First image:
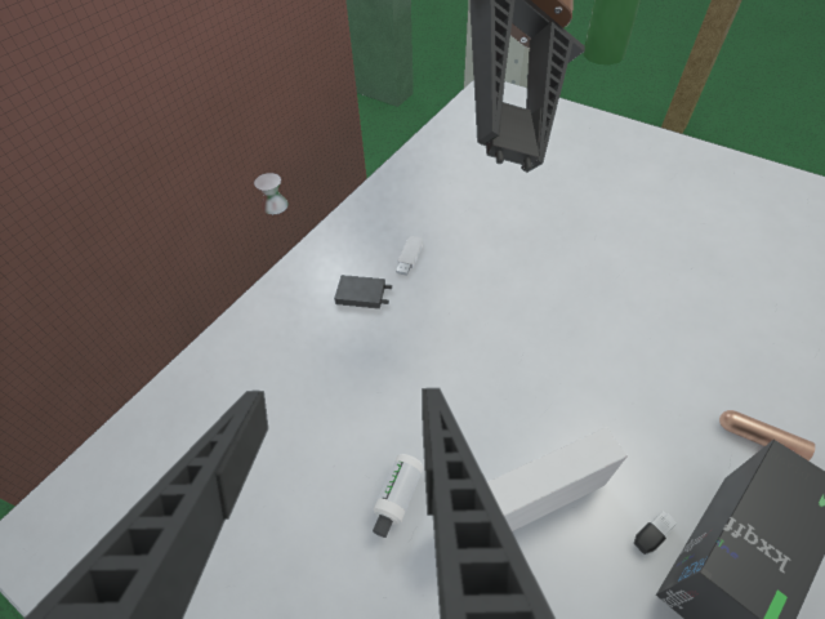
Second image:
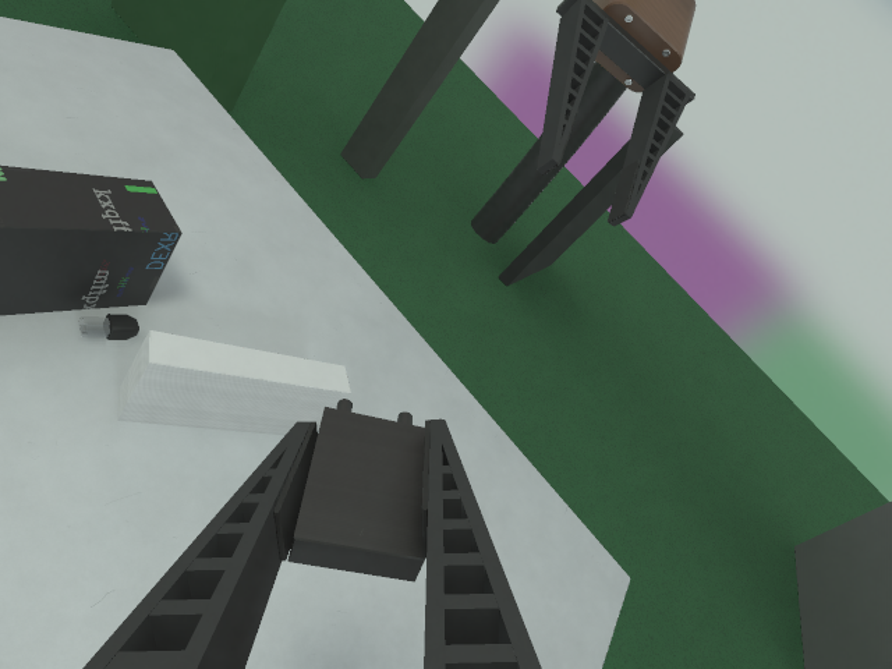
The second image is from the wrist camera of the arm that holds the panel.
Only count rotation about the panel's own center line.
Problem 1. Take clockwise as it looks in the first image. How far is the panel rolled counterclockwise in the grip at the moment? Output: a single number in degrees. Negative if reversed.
17
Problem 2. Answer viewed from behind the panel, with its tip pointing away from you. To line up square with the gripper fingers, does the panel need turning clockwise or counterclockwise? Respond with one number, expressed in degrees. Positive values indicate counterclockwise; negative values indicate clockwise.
17
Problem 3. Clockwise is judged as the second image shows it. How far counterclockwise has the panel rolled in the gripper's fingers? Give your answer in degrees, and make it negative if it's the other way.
-17
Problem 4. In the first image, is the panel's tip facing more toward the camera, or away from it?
Toward
